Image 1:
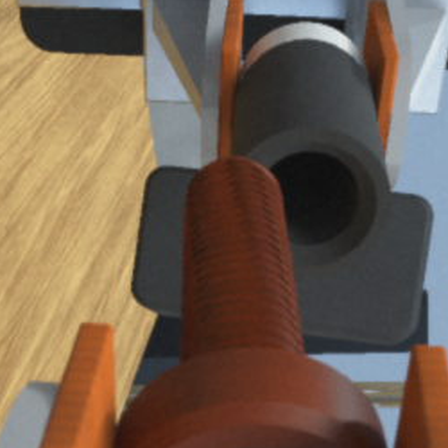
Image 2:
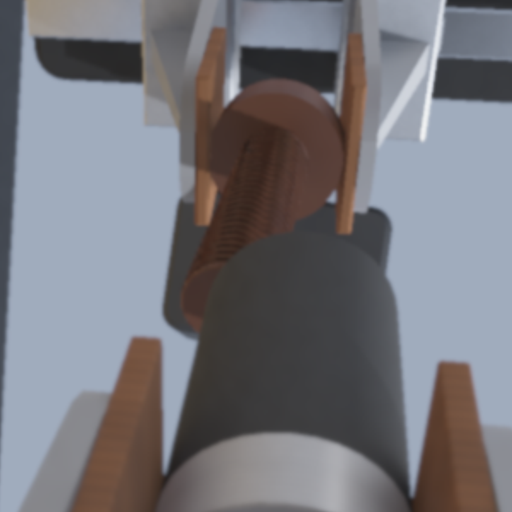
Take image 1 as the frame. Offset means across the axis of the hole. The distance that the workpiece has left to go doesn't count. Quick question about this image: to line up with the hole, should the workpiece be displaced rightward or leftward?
It should be displaced rightward.

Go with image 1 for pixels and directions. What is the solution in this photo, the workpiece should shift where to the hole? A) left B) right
B

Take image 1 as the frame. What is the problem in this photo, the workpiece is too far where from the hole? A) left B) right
A

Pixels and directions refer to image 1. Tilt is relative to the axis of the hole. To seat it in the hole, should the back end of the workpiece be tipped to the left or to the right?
left

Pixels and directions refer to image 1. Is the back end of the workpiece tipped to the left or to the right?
right

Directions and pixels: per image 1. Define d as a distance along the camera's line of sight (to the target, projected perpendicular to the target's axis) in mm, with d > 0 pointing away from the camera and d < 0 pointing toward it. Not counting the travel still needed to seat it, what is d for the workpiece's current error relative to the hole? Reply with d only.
-4.9
